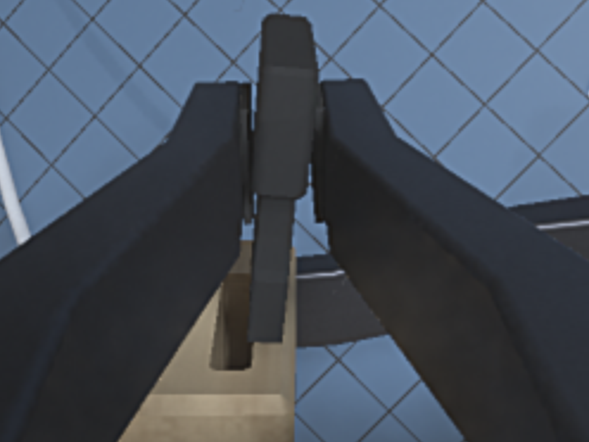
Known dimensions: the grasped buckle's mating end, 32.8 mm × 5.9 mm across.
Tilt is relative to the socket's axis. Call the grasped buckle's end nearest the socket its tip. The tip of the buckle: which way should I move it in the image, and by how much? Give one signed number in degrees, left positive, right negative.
-5°
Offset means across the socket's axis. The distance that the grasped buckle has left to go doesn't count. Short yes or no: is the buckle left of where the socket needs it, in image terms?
No
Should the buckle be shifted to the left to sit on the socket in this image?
Yes
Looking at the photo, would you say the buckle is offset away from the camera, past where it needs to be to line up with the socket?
No
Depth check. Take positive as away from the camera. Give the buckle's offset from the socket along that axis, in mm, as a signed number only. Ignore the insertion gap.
-3.8
